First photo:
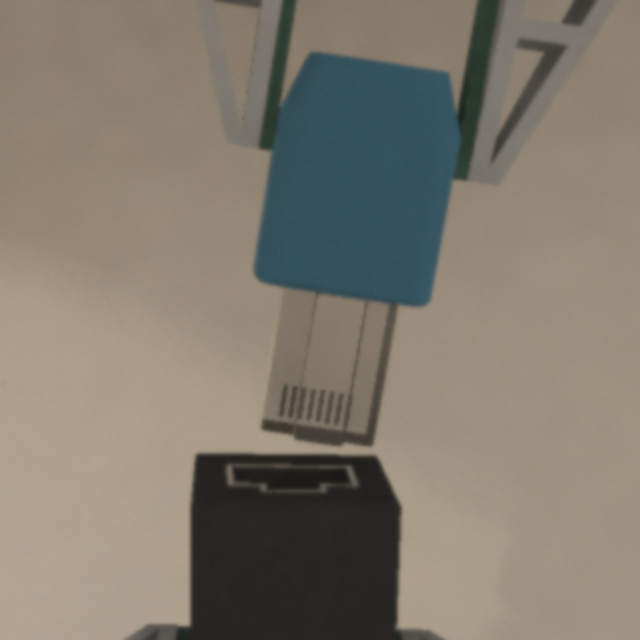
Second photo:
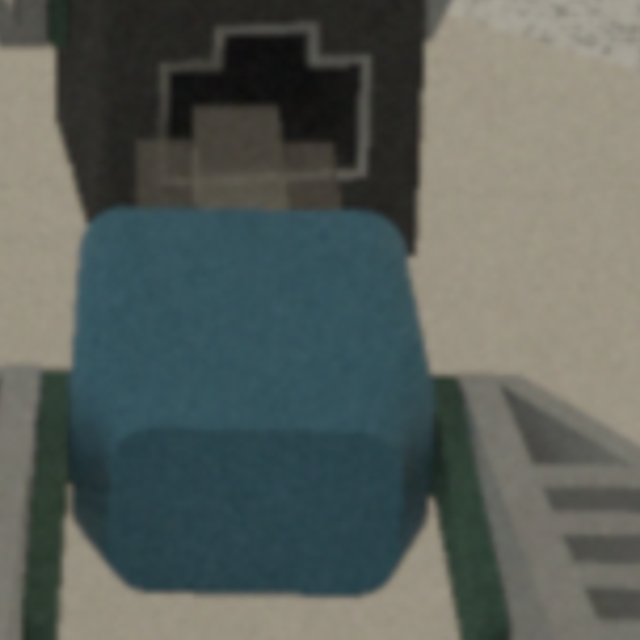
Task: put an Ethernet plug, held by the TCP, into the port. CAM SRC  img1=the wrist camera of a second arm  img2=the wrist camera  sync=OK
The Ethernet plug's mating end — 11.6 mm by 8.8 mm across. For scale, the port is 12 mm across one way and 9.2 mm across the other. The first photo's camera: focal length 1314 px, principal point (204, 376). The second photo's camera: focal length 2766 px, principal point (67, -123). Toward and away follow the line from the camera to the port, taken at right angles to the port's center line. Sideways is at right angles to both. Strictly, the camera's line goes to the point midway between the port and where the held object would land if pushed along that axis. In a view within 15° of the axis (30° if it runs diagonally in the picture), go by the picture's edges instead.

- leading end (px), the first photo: (314, 432)
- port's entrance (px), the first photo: (291, 475)
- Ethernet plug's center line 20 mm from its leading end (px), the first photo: (346, 242)
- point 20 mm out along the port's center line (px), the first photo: (295, 281)
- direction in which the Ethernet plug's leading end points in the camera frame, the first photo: [-0.15, 0.97, 0.17]
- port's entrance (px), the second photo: (264, 120)
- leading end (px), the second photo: (233, 190)
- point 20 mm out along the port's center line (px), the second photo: (329, 255)
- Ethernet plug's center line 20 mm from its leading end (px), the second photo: (243, 341)
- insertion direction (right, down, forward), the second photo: [-0.11, -0.29, 0.95]
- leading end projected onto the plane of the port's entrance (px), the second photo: (222, 165)
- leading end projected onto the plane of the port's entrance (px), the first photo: (313, 468)

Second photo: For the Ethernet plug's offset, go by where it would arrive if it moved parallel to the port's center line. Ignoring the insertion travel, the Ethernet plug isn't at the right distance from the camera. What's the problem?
It's too far from the camera.

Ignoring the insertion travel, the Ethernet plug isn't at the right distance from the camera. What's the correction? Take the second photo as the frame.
Bring it closer to the camera.

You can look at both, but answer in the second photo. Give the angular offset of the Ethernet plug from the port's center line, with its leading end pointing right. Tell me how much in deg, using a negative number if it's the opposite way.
7.6

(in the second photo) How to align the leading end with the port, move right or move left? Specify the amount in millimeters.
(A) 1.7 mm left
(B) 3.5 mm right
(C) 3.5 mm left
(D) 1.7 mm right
B

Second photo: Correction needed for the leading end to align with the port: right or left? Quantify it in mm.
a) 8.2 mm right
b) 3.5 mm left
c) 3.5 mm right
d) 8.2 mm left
c

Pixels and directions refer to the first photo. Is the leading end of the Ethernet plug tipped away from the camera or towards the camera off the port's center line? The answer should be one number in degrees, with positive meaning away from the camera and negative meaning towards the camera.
-1.0
